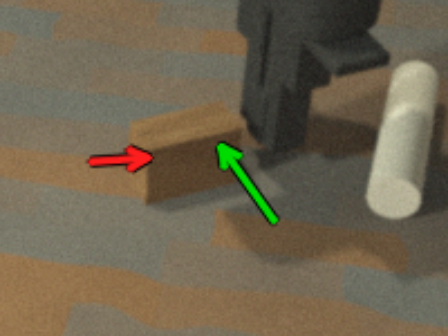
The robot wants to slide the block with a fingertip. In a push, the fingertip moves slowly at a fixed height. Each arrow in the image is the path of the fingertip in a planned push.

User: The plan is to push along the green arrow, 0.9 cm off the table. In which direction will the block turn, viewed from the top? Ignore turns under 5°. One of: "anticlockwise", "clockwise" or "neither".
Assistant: anticlockwise
